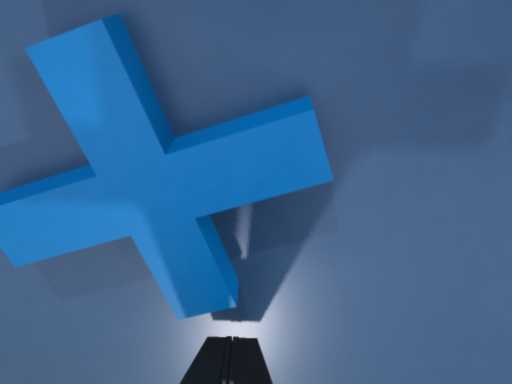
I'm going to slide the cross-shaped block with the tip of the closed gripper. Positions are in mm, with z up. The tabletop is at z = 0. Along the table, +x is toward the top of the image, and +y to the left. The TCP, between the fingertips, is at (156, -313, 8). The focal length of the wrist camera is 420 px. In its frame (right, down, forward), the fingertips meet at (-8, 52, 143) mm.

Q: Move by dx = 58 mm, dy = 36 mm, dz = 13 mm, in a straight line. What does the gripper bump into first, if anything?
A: The cross-shaped block
